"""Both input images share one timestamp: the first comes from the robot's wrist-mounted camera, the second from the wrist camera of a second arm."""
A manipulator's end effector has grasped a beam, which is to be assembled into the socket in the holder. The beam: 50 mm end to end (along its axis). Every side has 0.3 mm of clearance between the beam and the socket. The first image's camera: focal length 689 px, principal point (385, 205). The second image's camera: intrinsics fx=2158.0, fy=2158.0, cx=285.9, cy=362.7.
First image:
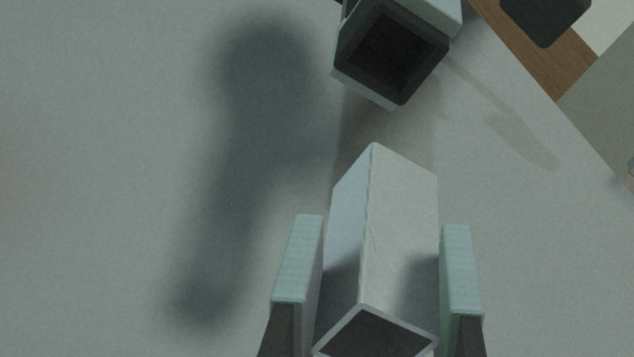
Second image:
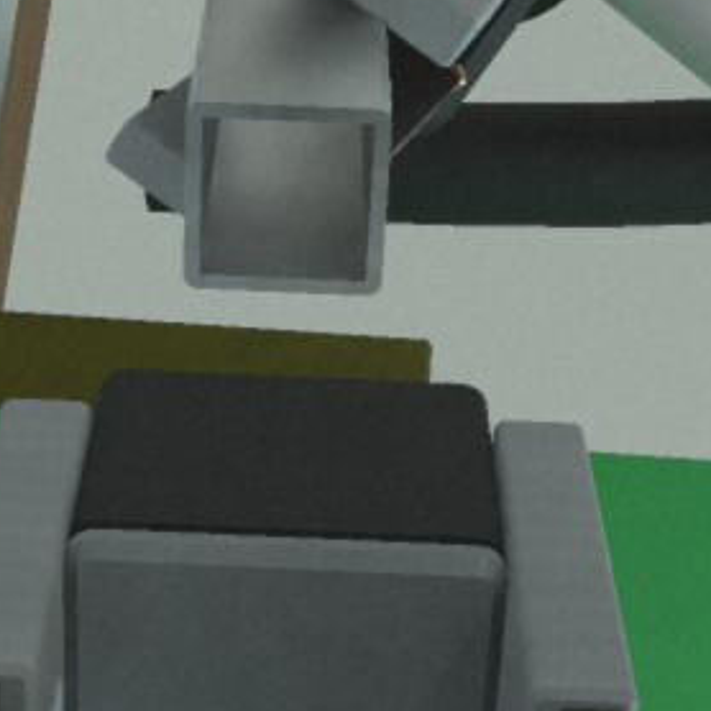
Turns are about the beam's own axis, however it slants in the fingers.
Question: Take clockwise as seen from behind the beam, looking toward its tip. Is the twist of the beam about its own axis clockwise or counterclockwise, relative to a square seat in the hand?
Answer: Clockwise

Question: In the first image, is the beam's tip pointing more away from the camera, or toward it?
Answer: Away

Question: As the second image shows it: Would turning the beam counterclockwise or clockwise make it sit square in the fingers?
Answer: Clockwise

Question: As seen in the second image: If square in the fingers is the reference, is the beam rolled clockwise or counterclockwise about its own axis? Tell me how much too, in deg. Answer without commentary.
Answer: Counterclockwise, 30.7°
